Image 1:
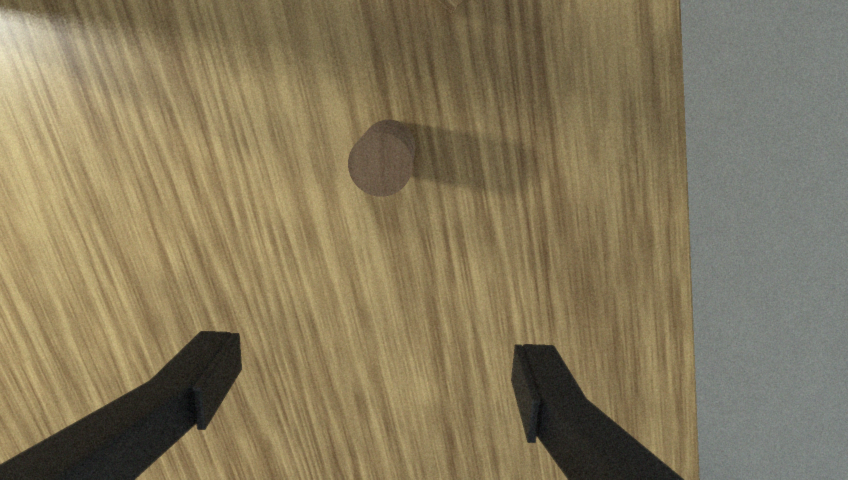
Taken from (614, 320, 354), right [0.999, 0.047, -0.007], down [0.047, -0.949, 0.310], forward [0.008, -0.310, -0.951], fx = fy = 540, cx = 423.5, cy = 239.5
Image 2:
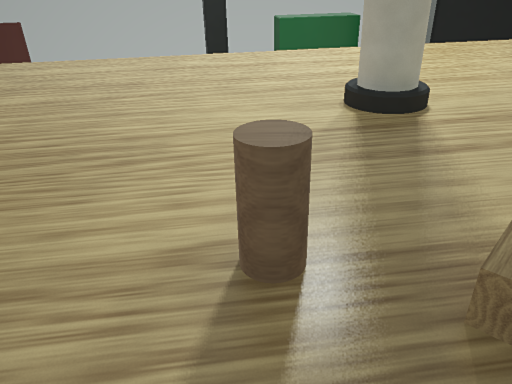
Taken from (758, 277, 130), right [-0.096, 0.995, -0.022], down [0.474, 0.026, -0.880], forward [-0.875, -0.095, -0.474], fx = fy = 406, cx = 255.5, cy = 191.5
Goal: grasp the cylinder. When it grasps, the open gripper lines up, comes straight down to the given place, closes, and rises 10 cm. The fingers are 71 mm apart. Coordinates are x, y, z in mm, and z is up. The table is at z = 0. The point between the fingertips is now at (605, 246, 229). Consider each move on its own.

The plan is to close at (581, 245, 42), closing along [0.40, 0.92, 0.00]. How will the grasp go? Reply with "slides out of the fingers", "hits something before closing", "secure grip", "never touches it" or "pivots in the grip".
hits something before closing

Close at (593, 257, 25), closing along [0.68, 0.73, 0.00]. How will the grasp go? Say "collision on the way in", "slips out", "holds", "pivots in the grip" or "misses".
holds

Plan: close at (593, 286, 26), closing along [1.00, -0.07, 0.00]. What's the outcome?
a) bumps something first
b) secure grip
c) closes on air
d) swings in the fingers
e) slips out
e
